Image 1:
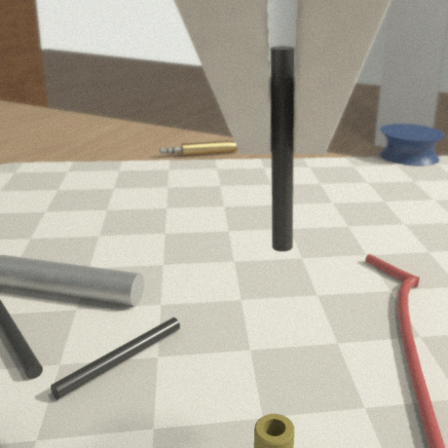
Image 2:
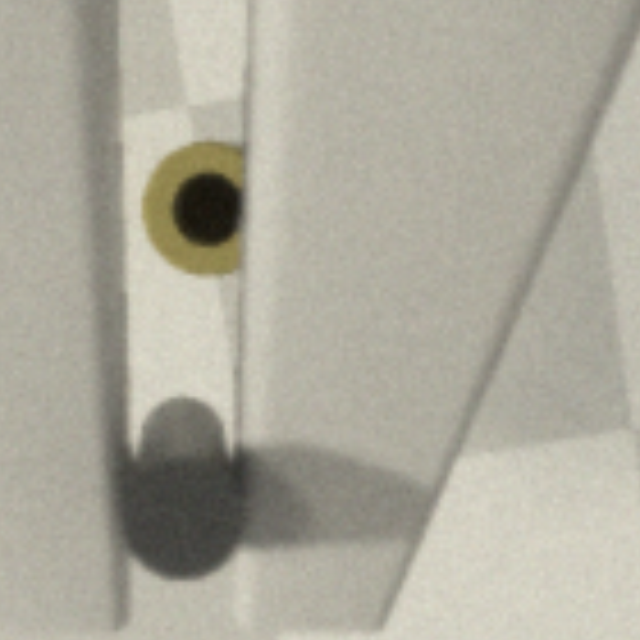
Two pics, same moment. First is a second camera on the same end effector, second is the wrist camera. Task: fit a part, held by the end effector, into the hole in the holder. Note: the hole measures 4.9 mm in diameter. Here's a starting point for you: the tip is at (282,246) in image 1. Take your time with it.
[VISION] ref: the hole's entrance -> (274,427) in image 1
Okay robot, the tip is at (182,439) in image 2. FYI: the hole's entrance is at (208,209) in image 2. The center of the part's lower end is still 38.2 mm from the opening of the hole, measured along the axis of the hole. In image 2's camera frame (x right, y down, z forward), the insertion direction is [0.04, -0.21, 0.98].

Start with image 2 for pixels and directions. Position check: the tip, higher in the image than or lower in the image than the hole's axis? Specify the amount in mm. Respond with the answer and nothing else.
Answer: lower, 11.3 mm
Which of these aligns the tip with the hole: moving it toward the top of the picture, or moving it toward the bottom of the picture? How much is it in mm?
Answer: up, 11.3 mm
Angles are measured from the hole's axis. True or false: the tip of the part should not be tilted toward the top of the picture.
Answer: False
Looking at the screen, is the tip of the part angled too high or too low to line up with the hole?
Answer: Too low
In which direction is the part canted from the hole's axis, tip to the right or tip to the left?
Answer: left
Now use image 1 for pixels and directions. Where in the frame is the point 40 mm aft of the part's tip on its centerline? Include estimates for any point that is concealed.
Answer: (282,57)
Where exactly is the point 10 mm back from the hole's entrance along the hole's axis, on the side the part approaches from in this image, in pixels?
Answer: (276,390)
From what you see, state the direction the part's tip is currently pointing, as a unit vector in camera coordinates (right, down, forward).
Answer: [0.00, 0.93, 0.37]
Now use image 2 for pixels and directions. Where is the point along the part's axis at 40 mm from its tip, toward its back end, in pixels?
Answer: (182,514)
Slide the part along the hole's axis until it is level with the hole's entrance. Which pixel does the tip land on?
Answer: (206,383)
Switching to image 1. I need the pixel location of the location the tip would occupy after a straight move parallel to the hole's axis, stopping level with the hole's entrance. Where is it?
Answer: (275,390)
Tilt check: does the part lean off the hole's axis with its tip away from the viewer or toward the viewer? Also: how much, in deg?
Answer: away, 1.7 degrees
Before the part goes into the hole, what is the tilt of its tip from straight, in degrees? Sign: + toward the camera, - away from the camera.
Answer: -1.7°
